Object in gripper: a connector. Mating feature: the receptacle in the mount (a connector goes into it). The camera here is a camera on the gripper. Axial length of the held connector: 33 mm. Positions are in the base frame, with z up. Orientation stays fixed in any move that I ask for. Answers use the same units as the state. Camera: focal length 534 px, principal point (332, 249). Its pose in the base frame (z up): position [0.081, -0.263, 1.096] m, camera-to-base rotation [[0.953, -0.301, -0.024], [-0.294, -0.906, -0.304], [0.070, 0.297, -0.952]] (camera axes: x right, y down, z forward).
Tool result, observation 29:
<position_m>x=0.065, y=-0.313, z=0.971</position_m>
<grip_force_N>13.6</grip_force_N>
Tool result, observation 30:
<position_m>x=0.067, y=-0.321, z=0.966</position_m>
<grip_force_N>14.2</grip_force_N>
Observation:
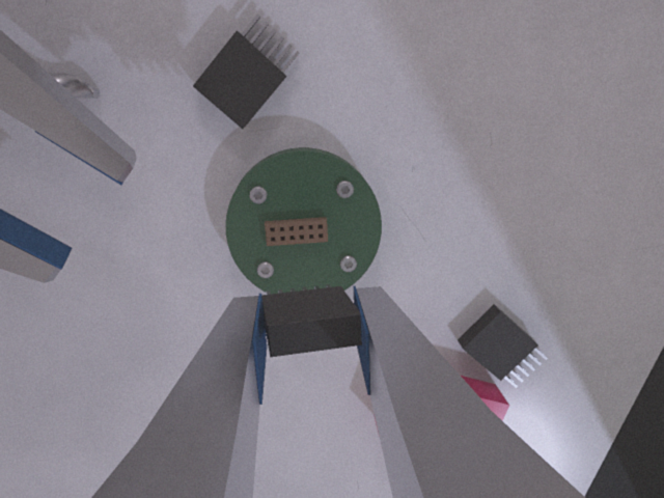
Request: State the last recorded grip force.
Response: 14.2 N

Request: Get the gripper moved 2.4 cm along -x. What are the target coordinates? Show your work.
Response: Now at x=0.067, y=-0.321, z=0.966
Move by x=-0.024, y=0.000, z=0.000
x: 0.067 - 0.024 = 0.043
y: -0.321 + 0.000 = -0.321
z: 0.966 + 0.000 = 0.966
Answer: x=0.043, y=-0.321, z=0.966

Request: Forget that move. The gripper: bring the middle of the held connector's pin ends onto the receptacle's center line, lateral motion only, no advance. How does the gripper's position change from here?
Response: x=0.002, y=0.007, z=0.000
